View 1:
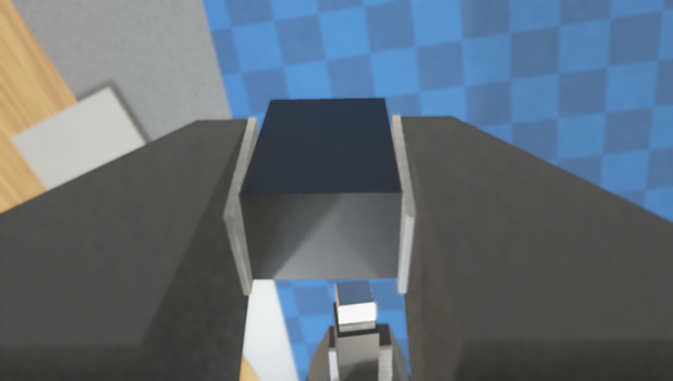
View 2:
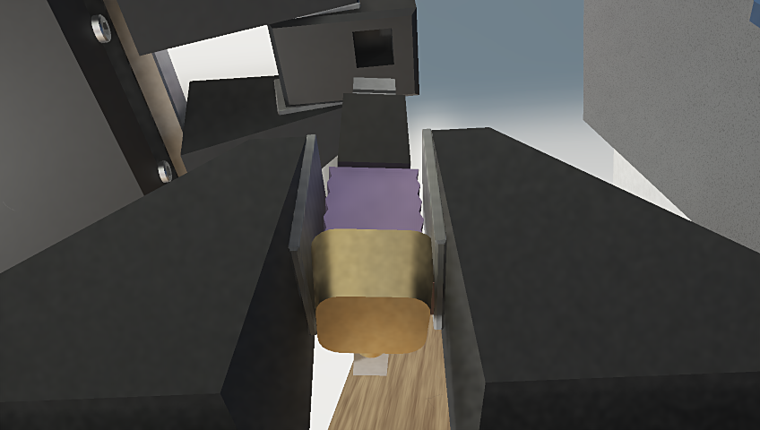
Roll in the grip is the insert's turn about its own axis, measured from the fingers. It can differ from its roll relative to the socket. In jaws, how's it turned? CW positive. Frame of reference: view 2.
+5.4°

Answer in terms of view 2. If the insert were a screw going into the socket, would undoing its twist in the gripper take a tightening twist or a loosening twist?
It would take a loosening twist of 5.4 degrees.

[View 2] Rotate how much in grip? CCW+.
+5.4°

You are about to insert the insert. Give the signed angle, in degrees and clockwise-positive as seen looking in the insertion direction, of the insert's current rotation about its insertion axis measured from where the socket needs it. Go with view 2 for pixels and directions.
+6.7°

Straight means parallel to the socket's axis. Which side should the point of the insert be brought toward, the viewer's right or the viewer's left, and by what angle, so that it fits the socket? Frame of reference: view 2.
The viewer's left, 2.2°

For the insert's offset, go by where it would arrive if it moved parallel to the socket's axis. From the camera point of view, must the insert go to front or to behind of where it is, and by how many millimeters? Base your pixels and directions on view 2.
To behind, 1.8 mm

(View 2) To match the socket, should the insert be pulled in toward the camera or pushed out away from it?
Pushed out

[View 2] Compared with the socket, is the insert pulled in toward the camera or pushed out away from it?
Pulled in

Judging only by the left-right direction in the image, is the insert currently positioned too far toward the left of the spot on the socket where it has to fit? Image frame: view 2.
Yes
